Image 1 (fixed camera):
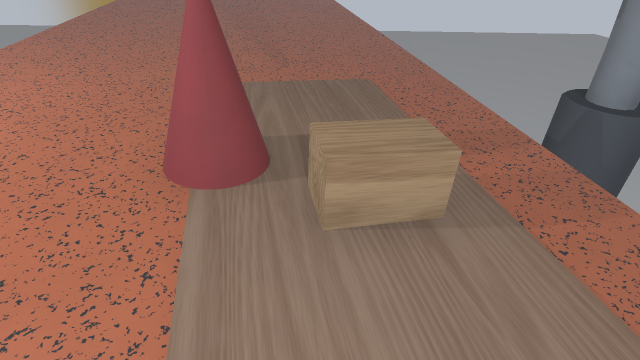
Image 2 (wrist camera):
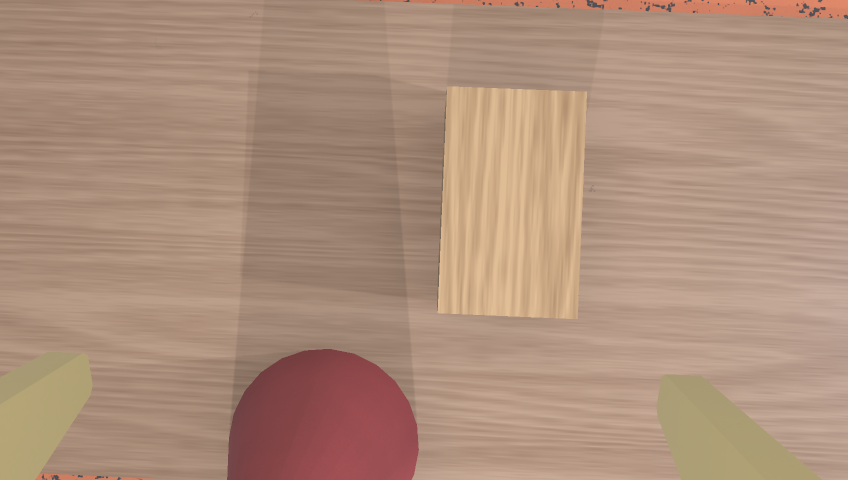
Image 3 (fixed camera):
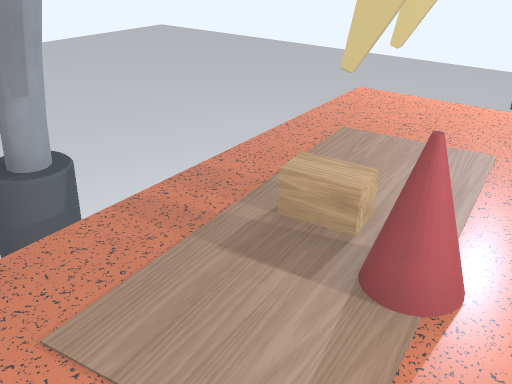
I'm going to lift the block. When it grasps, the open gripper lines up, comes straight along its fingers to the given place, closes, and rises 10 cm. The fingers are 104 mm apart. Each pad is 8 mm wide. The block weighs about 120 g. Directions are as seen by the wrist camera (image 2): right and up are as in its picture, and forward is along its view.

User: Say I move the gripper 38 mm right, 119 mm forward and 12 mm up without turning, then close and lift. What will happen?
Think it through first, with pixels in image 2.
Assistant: Open fingertips: [359, 273] and [648, 283]
Their height above the table: 44 mm
Way in: clear.
The fingers overlap it by 7 mm from their tips.
Width at the pads: 48 mm
Once gripped, the pads press on it head-on.
Weight: about 120 g
Center of mass: [504, 206]
The pads can hold that.
Answer: It's held firmly, and lifts cleanly.

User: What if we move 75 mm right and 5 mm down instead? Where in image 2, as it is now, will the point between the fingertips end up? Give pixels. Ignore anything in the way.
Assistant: [784, 410]

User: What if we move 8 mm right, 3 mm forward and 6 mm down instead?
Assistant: [419, 410]

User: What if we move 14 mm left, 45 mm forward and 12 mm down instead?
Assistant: [330, 389]

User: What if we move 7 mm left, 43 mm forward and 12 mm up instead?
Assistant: [359, 295]

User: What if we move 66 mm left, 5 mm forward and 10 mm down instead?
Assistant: [30, 425]

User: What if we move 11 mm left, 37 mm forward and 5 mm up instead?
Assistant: [338, 329]

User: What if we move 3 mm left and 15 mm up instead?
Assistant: [357, 298]

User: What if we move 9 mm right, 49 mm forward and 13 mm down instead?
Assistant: [424, 393]
